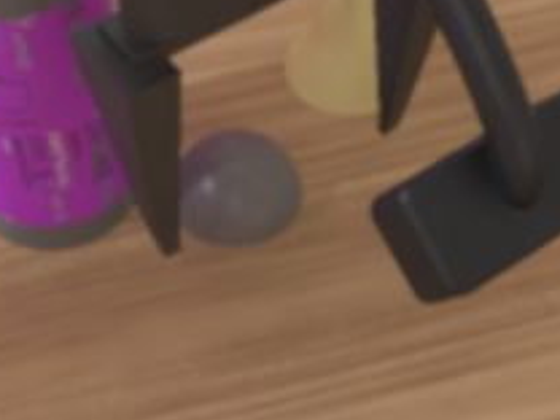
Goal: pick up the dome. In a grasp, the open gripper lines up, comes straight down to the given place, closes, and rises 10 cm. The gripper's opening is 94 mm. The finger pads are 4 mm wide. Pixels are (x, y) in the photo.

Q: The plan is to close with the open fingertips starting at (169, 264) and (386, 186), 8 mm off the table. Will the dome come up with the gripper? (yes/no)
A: no
